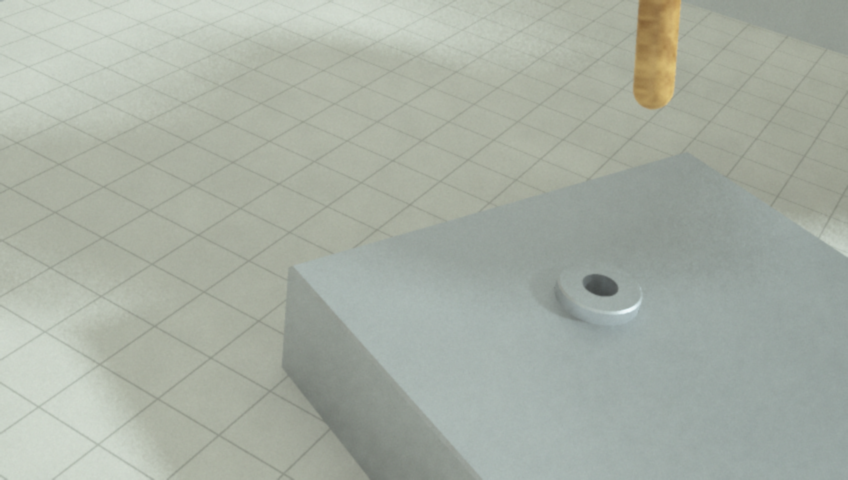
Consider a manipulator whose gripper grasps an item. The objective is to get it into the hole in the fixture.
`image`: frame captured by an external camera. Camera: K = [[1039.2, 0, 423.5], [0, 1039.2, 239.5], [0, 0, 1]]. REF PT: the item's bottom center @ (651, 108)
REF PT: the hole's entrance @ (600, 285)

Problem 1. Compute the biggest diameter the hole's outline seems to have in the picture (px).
37 px
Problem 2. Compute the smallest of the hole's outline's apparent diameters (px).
21 px
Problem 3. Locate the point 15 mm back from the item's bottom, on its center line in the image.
(658, 19)
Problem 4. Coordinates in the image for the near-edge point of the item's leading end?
(651, 110)
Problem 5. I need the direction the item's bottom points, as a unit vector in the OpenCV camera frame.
[-0.01, 0.96, 0.27]
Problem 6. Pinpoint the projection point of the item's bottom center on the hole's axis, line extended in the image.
(651, 105)
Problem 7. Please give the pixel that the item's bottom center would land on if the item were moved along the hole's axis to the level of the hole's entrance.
(600, 289)
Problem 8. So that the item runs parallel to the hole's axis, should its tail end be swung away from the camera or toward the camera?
Toward
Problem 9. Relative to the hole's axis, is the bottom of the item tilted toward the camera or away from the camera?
Toward
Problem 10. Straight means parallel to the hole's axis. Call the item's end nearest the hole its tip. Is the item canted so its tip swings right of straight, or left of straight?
Right
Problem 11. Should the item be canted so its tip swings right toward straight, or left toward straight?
Left
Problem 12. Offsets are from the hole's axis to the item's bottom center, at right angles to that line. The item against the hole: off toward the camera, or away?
toward the camera
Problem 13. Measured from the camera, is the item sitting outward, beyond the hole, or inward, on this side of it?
Inward
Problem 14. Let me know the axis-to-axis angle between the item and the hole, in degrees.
20.3°
